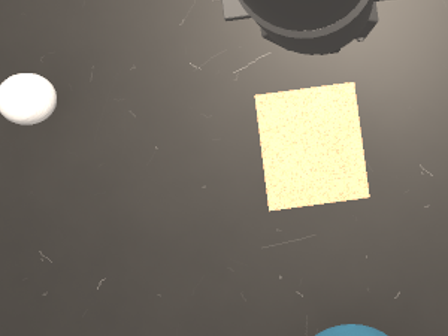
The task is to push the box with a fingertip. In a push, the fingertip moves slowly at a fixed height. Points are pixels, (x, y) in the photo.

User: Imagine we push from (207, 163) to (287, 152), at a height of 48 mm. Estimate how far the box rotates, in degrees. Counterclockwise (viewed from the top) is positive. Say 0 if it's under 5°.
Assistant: 0
